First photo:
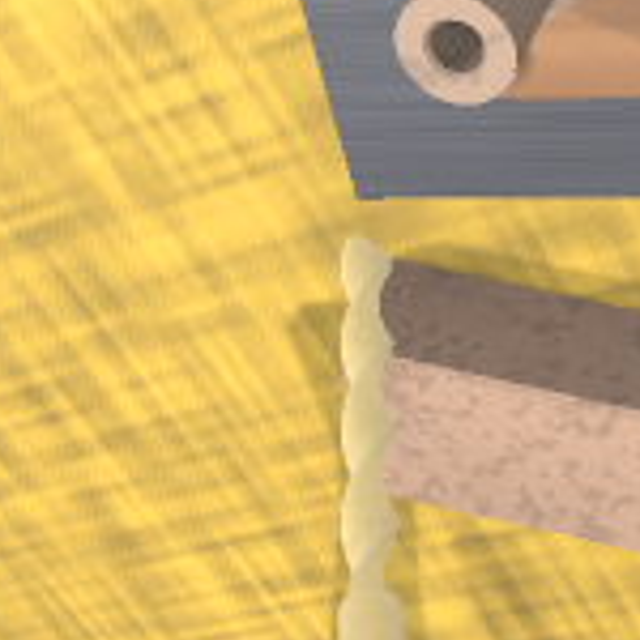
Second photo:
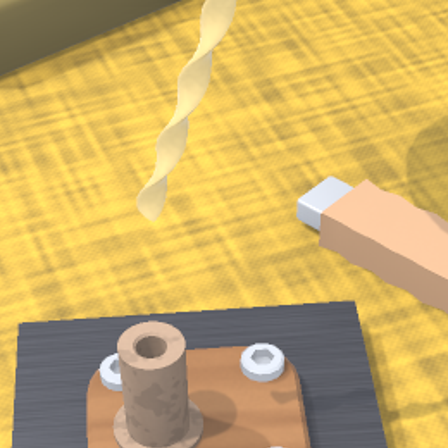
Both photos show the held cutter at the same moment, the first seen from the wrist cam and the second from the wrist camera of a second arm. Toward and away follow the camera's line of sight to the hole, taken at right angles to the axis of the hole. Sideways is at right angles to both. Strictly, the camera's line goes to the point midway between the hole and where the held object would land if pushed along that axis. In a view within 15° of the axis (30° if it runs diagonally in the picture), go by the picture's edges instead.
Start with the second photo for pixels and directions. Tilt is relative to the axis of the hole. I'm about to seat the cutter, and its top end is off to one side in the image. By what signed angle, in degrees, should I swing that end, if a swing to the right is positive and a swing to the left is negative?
-20°
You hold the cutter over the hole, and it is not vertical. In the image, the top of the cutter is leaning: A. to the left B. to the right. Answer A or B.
B
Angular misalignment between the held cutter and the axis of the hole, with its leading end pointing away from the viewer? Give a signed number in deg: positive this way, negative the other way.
+2
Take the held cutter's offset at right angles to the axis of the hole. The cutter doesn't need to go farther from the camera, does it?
Yes, it does.
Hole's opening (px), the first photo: [455, 49]
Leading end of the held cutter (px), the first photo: [366, 251]
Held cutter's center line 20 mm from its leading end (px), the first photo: [369, 443]
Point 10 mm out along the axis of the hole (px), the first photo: [413, 122]
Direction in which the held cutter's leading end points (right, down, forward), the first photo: [-0.08, -0.67, 0.74]
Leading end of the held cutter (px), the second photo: [146, 212]
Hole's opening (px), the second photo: [151, 345]
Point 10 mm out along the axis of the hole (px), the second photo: [146, 290]
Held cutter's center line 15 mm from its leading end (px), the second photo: [183, 109]
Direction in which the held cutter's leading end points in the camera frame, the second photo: [-0.30, 0.61, 0.73]
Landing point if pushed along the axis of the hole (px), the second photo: [157, 351]
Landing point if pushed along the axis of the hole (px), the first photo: [470, 65]
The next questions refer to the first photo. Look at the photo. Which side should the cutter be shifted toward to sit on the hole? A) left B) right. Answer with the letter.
A
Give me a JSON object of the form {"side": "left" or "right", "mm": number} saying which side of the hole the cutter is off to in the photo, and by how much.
{"side": "right", "mm": 1.5}
